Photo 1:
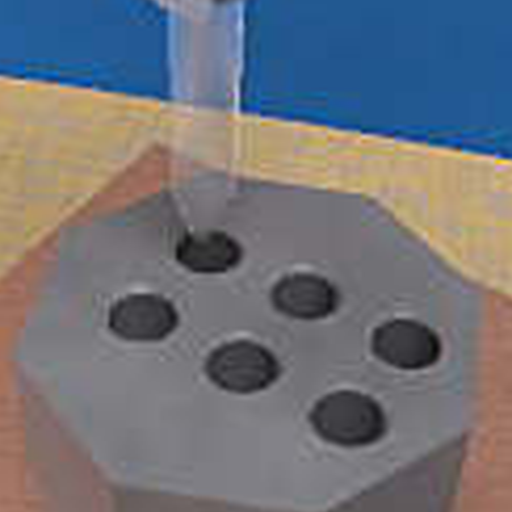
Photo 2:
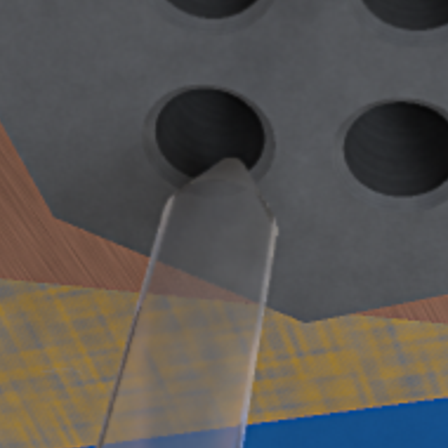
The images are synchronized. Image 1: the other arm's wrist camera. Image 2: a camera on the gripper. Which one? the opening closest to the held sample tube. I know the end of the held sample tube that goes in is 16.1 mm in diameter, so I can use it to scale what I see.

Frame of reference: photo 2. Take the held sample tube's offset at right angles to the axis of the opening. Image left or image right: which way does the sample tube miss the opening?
Image right

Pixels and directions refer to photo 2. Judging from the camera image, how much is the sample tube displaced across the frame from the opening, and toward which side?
4.5 mm toward the right

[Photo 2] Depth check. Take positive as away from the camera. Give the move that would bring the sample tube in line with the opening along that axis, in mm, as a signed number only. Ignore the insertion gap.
+1.5
